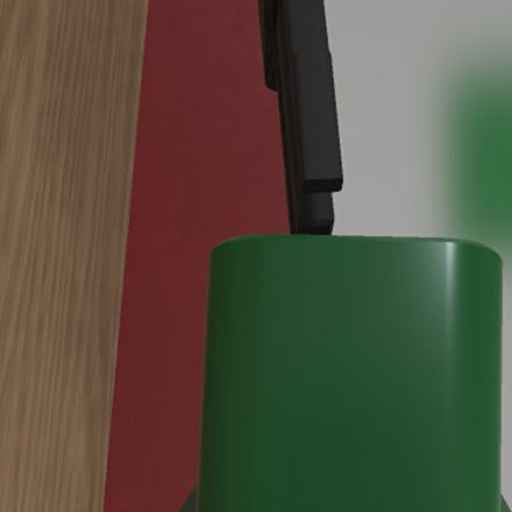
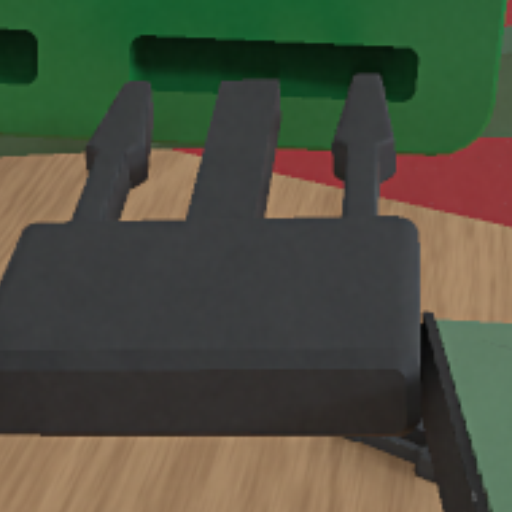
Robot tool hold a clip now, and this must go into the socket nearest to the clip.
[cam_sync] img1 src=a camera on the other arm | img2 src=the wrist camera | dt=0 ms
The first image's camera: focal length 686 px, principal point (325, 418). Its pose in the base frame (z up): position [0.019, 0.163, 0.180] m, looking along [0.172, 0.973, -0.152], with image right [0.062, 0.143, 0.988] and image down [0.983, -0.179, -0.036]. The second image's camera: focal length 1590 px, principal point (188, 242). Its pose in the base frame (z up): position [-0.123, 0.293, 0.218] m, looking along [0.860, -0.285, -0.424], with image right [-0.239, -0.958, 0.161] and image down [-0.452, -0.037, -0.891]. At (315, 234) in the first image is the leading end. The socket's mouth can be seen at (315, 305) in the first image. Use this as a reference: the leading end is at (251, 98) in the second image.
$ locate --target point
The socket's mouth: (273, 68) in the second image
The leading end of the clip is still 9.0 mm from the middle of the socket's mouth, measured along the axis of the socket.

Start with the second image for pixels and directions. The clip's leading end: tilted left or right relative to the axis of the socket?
Right
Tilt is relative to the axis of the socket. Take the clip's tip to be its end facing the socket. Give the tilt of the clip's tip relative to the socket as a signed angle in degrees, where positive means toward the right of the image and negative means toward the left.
+6°
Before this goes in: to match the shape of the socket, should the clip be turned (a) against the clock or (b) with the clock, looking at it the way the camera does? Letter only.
b
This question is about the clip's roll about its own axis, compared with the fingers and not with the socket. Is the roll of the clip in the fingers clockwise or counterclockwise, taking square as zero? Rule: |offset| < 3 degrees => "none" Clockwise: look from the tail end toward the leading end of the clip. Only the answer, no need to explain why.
Counterclockwise
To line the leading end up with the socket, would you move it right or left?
Right
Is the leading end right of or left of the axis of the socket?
Left
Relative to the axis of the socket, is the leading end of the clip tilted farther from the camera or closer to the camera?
Closer
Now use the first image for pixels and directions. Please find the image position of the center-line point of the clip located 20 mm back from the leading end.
(300, 84)
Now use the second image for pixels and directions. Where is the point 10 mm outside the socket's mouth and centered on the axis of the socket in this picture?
(275, 97)
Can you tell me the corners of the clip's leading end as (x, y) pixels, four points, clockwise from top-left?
(122, 81), (381, 73), (382, 114), (127, 121)
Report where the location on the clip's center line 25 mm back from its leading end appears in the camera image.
(225, 223)
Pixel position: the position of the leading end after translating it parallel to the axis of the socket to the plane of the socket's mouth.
(250, 71)
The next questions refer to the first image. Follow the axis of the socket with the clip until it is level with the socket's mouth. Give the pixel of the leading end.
(312, 310)
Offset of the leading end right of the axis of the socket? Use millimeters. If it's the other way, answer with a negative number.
0
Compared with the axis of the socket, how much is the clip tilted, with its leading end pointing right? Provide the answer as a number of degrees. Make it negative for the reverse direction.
7
